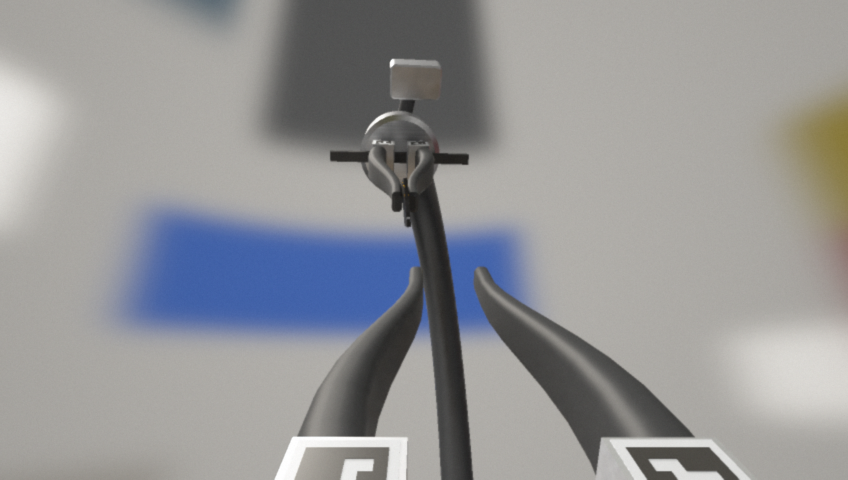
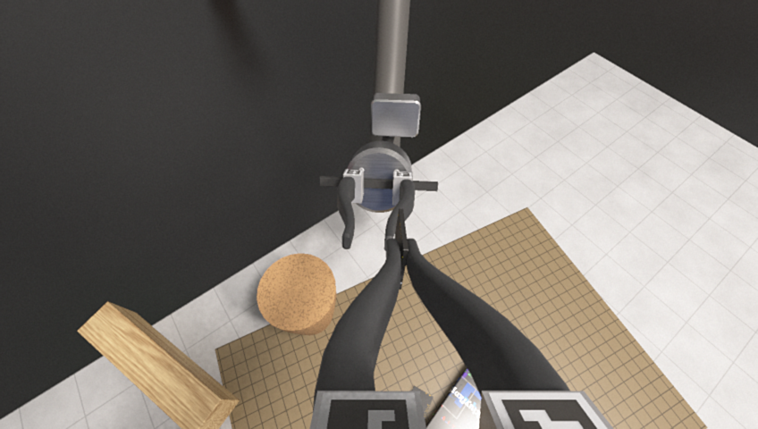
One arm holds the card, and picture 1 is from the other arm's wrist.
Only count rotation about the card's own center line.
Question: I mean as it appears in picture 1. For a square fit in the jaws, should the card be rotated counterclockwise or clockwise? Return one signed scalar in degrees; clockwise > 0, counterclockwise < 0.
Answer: 5
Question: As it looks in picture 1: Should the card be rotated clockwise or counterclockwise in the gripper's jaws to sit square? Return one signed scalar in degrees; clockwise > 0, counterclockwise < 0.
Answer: 5
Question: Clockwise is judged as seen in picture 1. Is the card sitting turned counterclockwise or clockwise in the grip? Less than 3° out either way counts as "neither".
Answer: counterclockwise
